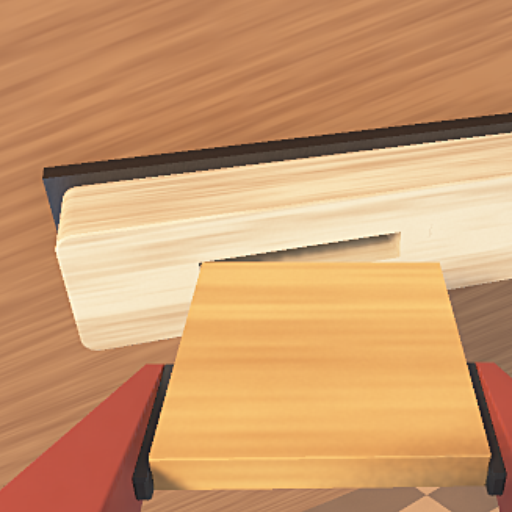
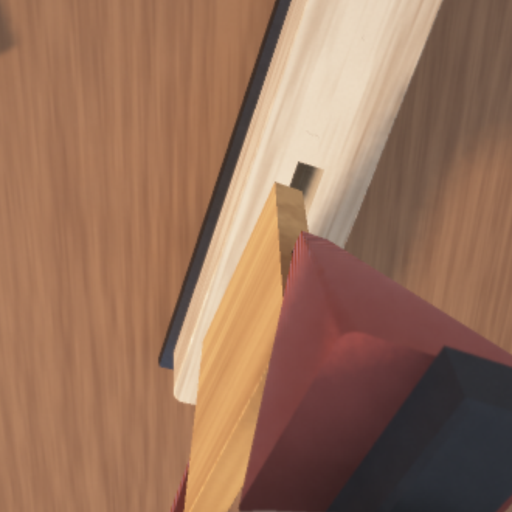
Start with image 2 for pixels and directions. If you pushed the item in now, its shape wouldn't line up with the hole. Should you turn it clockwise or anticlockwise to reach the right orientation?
Turn it anticlockwise.
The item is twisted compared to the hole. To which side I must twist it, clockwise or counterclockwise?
Counterclockwise
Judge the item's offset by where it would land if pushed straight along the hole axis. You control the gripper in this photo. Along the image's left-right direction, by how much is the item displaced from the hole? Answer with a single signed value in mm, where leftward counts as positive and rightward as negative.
+8.9 mm
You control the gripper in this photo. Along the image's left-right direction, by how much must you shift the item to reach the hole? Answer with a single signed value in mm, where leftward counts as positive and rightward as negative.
-8.9 mm
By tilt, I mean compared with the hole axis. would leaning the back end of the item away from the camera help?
no
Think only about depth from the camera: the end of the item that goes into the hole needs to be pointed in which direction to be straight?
Away from the camera
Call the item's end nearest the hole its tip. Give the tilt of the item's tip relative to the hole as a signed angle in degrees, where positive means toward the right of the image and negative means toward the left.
+10°
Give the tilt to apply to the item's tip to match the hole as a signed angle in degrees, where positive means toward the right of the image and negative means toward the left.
-10°
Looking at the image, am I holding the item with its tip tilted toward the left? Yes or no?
No
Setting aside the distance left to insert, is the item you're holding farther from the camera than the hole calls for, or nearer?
Nearer
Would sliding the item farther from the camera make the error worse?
No
